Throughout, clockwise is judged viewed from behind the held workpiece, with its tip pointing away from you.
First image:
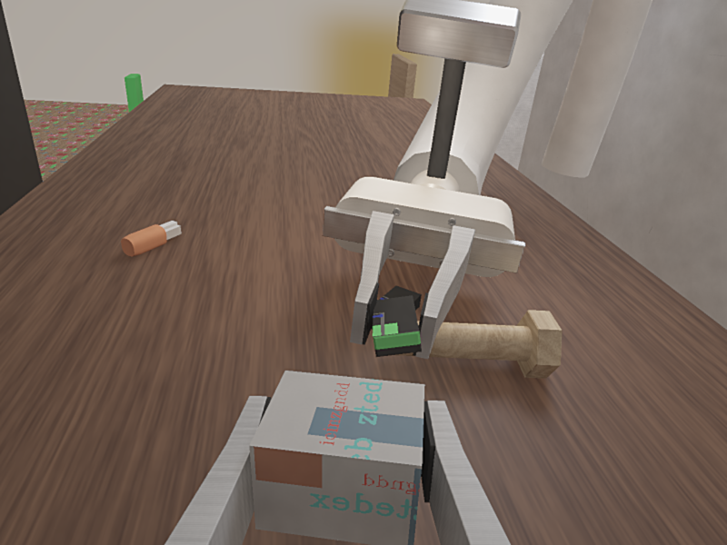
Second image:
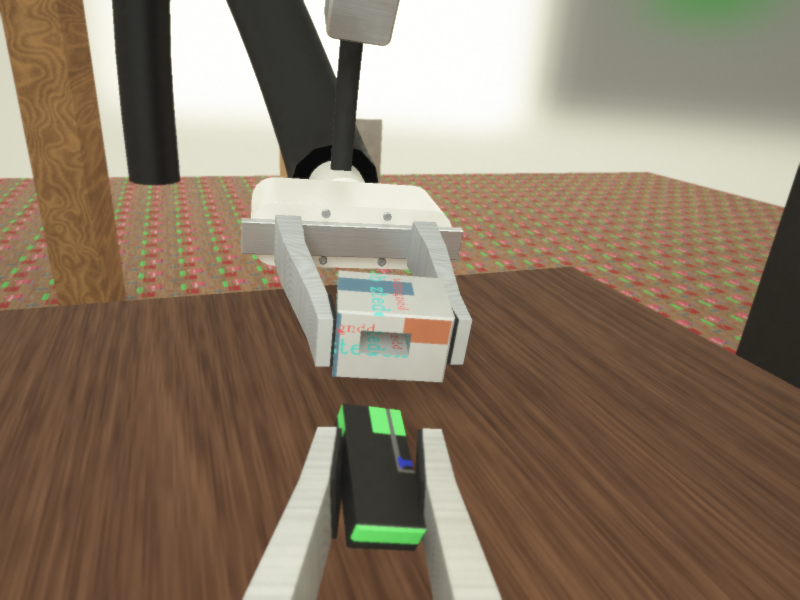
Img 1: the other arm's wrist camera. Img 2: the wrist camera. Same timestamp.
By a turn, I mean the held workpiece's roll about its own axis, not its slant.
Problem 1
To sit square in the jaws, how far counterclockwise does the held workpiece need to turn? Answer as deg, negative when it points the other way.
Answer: 17
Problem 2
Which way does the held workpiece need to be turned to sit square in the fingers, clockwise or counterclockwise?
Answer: Counterclockwise
